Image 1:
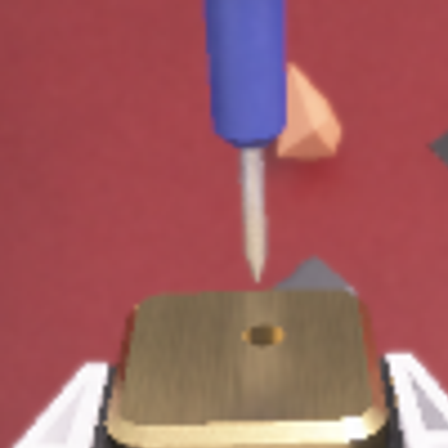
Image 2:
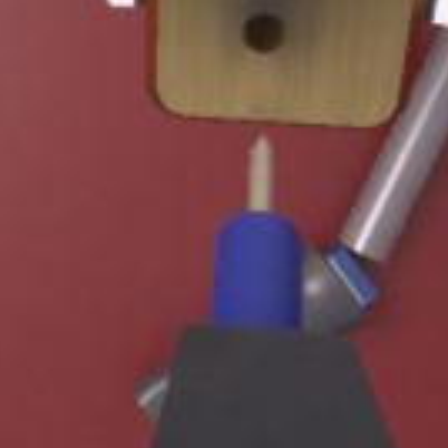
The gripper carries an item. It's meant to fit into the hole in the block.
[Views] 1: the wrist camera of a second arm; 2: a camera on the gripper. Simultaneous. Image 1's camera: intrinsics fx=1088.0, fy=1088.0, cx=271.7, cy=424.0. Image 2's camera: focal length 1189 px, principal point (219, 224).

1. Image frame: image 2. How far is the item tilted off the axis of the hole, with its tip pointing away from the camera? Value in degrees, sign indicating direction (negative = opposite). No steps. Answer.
1
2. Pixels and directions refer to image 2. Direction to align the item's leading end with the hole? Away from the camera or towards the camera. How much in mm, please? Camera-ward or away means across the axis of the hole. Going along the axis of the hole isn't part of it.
Towards, 13.9 mm
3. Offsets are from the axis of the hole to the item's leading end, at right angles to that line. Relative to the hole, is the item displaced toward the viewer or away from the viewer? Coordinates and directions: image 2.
Away from the viewer
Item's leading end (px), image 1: (257, 281)
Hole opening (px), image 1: (263, 335)
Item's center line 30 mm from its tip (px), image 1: (246, 56)
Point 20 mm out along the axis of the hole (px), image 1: (257, 183)
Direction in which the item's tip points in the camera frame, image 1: [0.03, 0.81, 0.59]
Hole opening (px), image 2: (264, 33)
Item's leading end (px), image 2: (263, 135)
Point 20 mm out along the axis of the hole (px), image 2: (260, 129)
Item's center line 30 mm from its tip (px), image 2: (257, 295)
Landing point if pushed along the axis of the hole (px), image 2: (263, 134)
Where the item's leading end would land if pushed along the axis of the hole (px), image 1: (257, 282)
